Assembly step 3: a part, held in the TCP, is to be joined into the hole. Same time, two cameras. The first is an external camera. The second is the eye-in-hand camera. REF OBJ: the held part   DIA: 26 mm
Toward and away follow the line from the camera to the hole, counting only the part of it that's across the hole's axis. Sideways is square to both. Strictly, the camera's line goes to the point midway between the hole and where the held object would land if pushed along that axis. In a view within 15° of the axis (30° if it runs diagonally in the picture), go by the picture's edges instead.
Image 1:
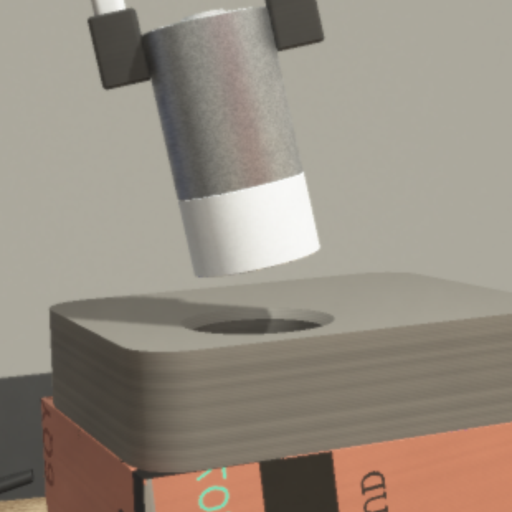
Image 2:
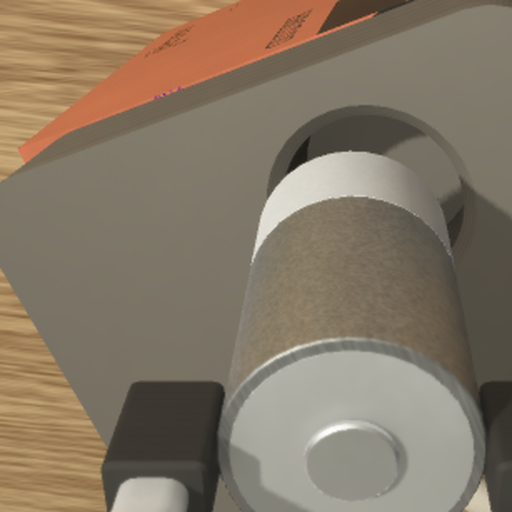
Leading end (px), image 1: (257, 262)
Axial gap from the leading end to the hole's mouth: 1.18 cm
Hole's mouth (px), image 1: (257, 320)
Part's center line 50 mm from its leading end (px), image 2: (351, 457)

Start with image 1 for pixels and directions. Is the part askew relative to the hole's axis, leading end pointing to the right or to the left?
Right

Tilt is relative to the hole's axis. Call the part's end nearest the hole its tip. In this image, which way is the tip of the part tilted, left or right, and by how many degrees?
Right, 10 degrees
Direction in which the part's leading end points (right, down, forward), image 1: [0.22, 0.98, 0.04]

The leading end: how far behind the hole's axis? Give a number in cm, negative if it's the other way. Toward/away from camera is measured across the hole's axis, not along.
-0.02
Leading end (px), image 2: (352, 241)
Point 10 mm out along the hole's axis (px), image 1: (255, 271)
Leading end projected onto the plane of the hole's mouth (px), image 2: (367, 208)
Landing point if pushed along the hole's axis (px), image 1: (259, 320)
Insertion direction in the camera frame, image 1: [0.04, 1.00, 0.04]
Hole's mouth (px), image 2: (370, 210)
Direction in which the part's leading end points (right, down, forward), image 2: [0.00, -0.52, 0.86]

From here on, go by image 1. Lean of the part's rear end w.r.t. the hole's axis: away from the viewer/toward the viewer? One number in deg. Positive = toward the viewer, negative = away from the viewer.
+1

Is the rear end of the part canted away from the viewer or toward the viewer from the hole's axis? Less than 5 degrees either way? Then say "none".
none
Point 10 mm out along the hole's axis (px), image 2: (358, 237)
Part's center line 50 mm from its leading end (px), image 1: (204, 20)
